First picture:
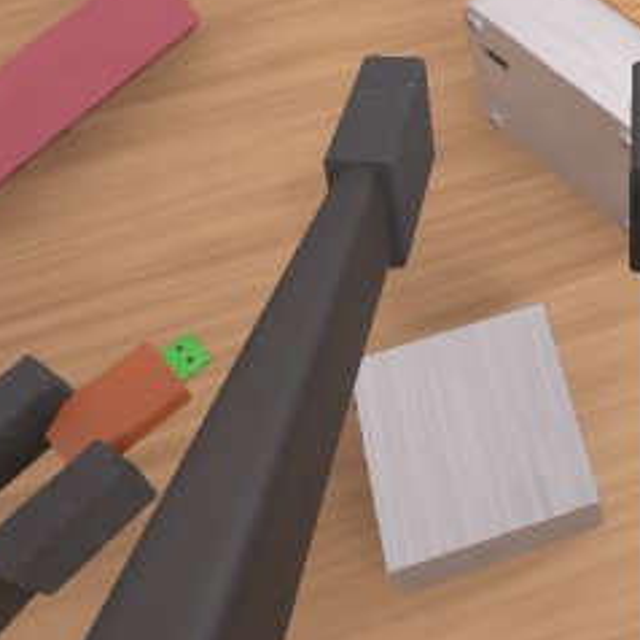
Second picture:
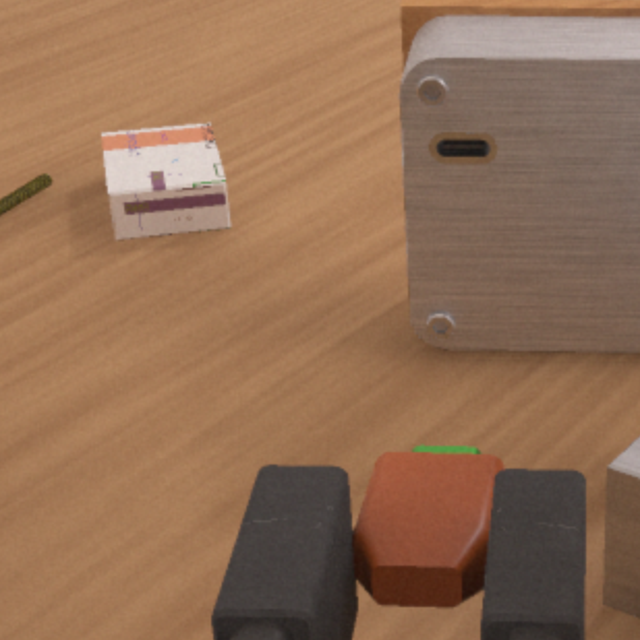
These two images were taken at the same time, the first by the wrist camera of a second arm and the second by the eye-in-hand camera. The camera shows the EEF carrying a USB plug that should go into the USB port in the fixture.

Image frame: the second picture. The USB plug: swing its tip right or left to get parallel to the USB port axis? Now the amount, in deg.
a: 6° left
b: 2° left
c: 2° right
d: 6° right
b
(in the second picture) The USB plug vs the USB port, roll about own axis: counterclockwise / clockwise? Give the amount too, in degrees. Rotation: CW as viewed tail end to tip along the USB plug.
0°
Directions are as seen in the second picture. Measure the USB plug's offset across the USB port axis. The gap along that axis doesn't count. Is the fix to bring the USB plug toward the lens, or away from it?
Toward the lens, 1.6 mm.
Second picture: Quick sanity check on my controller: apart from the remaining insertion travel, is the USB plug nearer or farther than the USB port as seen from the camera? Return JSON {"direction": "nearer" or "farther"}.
{"direction": "farther"}
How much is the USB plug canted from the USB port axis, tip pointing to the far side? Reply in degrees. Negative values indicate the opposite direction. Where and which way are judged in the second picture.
7
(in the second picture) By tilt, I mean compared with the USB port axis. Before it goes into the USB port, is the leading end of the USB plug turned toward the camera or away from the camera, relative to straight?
away
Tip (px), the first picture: (200, 345)
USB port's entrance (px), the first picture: (495, 57)
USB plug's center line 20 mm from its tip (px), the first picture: (110, 414)
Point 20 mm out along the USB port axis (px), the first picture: (433, 111)
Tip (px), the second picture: (446, 454)
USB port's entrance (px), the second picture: (463, 148)
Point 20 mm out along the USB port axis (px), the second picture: (454, 197)
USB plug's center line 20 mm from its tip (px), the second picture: (428, 535)
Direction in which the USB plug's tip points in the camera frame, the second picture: [0.04, -0.41, 0.91]
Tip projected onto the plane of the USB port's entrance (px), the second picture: (488, 161)
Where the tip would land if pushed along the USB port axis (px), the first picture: (508, 72)
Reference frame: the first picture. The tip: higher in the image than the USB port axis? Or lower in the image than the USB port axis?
Lower
